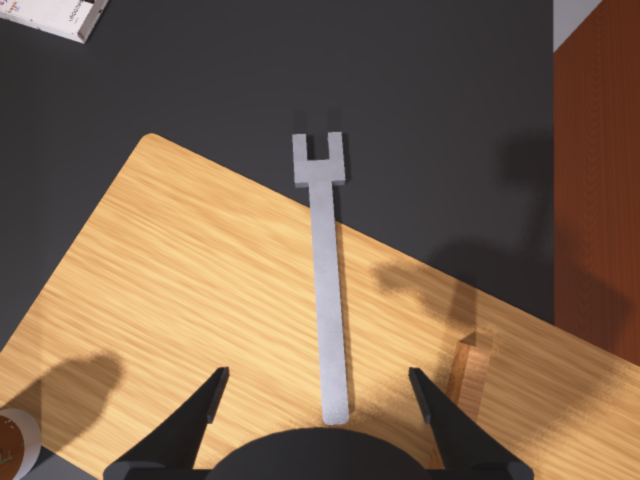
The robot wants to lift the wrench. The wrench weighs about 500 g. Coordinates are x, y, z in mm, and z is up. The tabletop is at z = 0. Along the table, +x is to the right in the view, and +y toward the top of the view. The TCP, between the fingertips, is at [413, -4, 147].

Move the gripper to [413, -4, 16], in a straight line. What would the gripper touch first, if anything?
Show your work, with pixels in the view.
Path of the gripper's tip: [319, 370] to [319, 337]
Height above the table: 147 mm to 16 mm
Nothing is in the way.
Answer: Nothing

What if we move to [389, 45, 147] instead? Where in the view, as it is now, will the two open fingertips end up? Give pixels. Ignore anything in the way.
[179, 245] and [345, 245]

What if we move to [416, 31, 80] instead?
[267, 287] and [381, 287]

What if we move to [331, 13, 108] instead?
[92, 320] and [226, 320]
